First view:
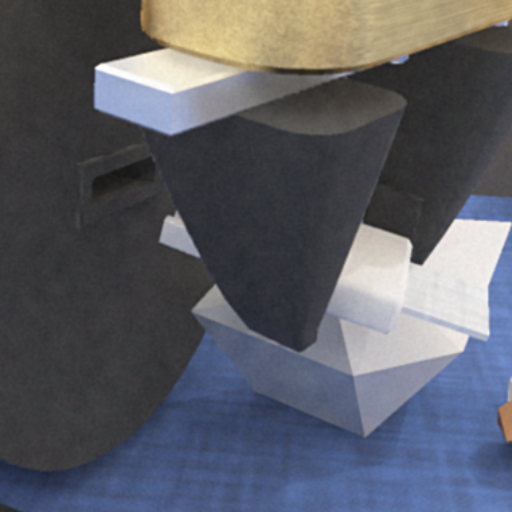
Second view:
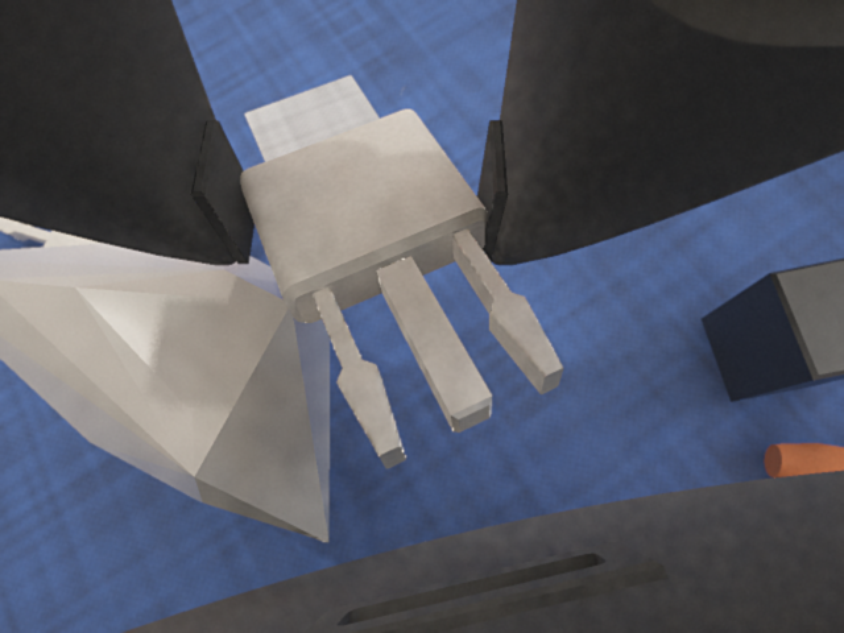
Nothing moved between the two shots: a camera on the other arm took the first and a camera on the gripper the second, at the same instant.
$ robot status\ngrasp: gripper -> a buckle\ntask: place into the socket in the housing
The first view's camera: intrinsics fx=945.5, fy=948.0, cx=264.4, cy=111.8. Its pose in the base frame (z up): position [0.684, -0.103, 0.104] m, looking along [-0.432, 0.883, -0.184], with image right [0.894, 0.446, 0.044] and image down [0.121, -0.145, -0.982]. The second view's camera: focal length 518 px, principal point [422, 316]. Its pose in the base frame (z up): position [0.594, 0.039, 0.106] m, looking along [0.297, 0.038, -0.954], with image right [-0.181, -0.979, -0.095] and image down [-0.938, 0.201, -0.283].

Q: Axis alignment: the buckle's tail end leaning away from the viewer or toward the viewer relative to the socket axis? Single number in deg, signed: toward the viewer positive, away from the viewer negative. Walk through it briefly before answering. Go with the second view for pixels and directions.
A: If it were straight, the buckle would be seen about 95° from end-on
It's seen about 108° from end-on
Its tail end leans 108 - 95 = 13° away from the viewer, so its tip points toward the viewer
Answer: -13

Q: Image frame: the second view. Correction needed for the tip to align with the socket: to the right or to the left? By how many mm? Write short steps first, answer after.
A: Tip at [474, 418], socket at [470, 587]
Gap along the axis ≈ 13.6 mm
Pushed straight in, it lands at [513, 571]
Its miss has a component of 45.8 px to the right
Scale that way ≈ 11.69 px/mm
Offset = 45.8 / 11.69 = 3.9 mm
Answer: left, 3.9 mm

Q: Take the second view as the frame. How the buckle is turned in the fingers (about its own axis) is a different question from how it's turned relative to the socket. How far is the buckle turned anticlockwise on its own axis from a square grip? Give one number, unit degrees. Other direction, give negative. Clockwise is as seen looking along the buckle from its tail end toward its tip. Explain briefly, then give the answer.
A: Across its tip, its midline runs from [382, 462] to [561, 377]
Square in the fingers, that would run from [381, 459] to [559, 381]
So it's rolled about 6° clockwise
Answer: -6

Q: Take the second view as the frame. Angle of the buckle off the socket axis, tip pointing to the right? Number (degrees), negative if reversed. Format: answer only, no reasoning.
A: 13

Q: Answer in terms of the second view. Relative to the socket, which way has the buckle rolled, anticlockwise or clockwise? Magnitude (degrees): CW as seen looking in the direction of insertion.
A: anticlockwise, 5 deg

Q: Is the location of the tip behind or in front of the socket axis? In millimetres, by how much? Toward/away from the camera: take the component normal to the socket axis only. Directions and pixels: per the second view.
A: behind, 2.7 mm

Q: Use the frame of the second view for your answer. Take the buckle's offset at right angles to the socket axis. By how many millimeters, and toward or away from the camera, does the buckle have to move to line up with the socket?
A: 2.7 mm toward the camera.

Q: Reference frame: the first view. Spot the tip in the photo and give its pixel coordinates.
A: [178, 210]

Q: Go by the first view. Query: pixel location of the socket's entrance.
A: [125, 179]

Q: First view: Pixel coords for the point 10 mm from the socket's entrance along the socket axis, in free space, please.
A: [172, 187]

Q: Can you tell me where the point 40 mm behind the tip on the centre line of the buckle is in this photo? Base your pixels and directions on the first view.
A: [392, 281]

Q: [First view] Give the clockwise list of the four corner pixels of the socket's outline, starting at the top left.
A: [92, 178], [155, 154], [155, 181], [91, 208]

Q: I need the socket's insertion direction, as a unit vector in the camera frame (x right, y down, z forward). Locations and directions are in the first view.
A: [-0.91, -0.11, 0.39]

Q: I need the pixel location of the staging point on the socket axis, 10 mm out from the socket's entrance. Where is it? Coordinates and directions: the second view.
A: [442, 466]

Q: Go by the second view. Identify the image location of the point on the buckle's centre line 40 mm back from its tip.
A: [336, 165]

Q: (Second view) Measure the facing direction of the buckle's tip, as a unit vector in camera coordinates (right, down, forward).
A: [0.41, 0.76, -0.51]

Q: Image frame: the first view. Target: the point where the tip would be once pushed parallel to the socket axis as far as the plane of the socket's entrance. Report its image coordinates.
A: [114, 198]
